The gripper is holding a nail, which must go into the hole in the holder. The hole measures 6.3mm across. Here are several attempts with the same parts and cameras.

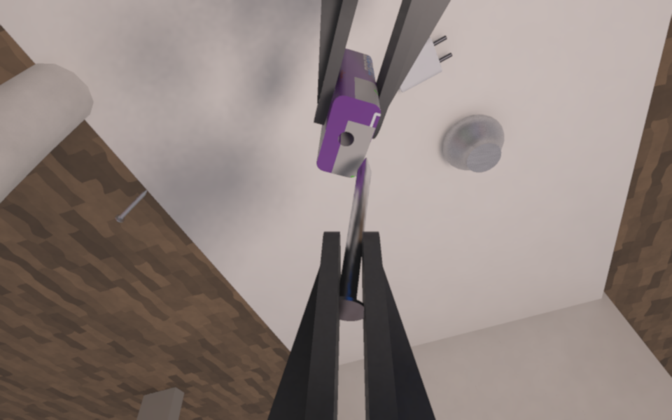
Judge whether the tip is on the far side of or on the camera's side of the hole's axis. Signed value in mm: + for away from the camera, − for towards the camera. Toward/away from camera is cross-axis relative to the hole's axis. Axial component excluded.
+6.9
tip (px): [366, 158]
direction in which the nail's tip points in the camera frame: [0.14, -0.73, 0.67]
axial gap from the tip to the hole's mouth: 3.2 mm

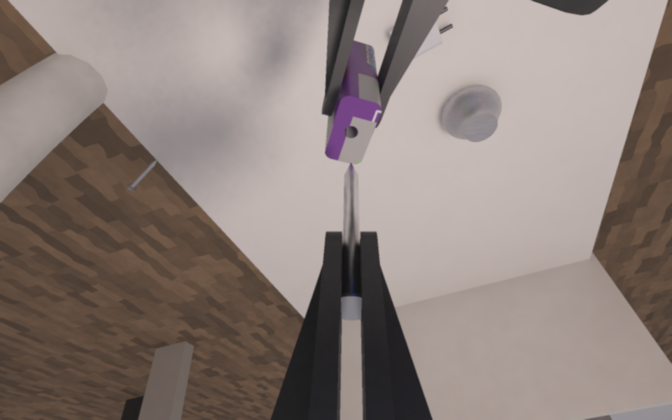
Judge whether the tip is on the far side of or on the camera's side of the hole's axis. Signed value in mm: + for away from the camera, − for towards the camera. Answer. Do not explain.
0.0
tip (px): [351, 163]
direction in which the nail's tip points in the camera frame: [0.03, -0.69, 0.73]
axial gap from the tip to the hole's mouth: 23.5 mm

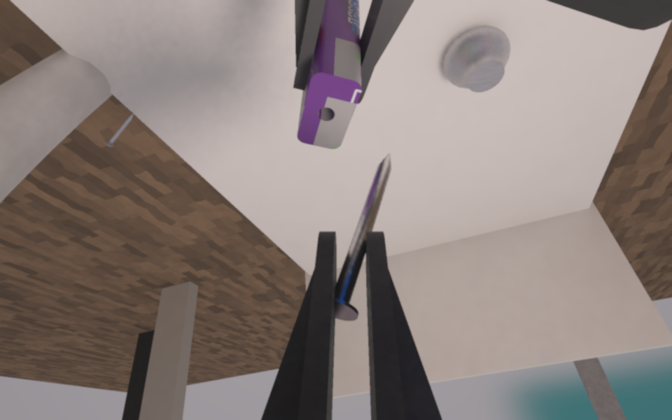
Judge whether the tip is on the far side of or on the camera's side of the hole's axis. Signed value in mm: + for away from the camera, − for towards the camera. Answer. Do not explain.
+12.6
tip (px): [389, 153]
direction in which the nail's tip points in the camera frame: [0.31, -0.76, 0.58]
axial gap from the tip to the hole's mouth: 8.7 mm

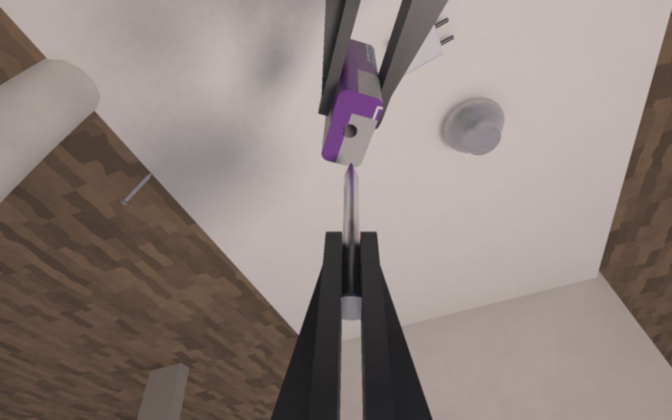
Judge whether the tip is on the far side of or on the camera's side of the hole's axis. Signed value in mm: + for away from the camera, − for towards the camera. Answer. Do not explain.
+8.1
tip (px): [351, 163]
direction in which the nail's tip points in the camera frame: [0.03, -0.69, 0.73]
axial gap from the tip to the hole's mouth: 11.7 mm
